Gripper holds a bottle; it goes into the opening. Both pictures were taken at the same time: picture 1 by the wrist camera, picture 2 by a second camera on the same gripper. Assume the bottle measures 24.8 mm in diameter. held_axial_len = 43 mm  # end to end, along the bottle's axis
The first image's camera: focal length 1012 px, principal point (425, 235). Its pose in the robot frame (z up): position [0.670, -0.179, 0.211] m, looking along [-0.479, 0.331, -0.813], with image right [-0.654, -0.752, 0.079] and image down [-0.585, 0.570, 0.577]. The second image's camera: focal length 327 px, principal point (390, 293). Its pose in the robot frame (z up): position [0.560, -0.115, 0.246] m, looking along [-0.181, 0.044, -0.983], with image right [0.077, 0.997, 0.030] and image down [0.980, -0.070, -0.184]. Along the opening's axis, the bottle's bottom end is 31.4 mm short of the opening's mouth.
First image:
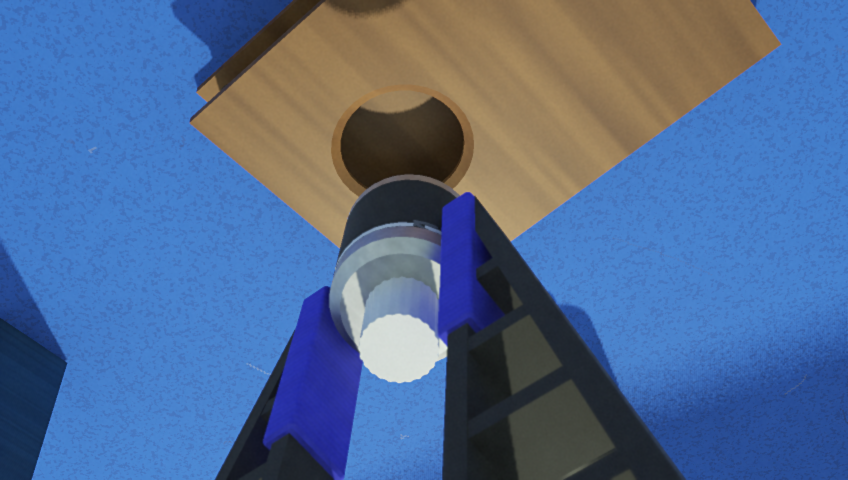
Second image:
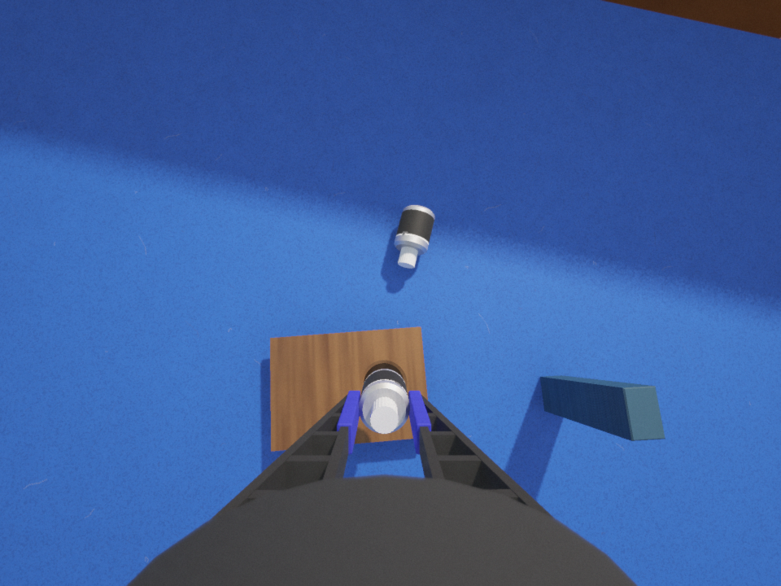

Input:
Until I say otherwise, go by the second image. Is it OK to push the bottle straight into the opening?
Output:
No. Swing the bottle's back end 12 deg toward the top of the picture, pivoting on its leading end. Then slide it straight in.
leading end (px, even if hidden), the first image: (411, 230)
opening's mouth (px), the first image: (402, 149)
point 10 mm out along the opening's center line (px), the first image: (405, 173)
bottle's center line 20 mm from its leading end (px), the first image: (406, 279)
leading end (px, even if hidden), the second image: (384, 389)
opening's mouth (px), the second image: (383, 383)
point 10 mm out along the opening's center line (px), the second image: (384, 385)
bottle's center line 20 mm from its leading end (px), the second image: (384, 401)
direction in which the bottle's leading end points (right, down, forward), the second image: [-0.02, -0.02, 1.00]
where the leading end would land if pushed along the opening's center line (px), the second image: (383, 384)
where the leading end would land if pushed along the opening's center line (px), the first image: (401, 147)
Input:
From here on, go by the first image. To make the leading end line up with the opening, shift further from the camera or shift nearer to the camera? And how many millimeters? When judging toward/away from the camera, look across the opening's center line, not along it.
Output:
0.4 mm further
